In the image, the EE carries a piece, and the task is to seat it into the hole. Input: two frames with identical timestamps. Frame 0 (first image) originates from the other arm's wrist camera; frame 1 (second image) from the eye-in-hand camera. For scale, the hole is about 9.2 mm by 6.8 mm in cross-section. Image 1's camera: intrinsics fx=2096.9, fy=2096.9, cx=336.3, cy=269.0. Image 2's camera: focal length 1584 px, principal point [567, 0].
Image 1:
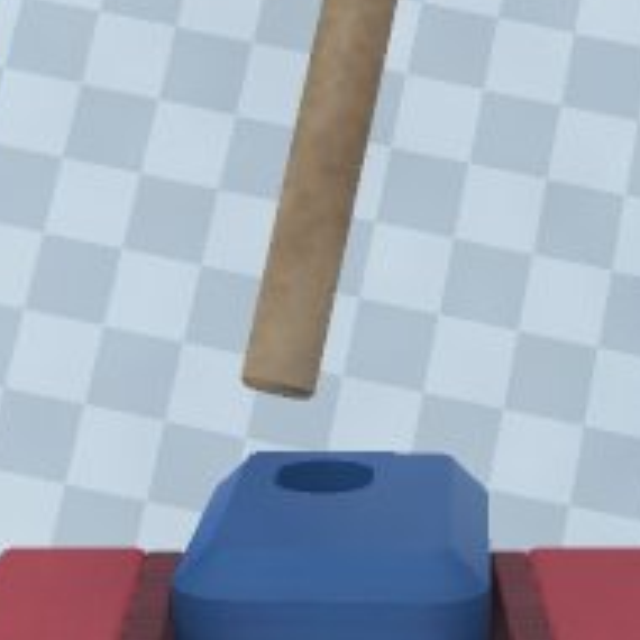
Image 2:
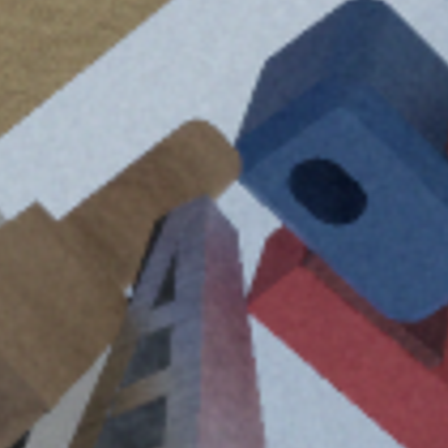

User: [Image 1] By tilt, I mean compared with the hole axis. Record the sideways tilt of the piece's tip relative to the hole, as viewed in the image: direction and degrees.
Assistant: Left, 12.2°

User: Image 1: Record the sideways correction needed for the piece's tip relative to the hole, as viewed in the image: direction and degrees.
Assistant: Right, 12.2°

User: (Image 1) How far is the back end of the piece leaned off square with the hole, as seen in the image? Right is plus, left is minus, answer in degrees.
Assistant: 12.2°

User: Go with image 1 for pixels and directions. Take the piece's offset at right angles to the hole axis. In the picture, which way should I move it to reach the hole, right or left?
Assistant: right

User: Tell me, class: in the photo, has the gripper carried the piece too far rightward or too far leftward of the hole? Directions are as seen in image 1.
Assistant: It has carried it too far leftward.

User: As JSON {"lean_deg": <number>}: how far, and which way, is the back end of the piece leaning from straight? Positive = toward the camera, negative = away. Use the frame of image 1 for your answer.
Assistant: {"lean_deg": -16.2}

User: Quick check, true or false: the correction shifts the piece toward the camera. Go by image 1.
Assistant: True
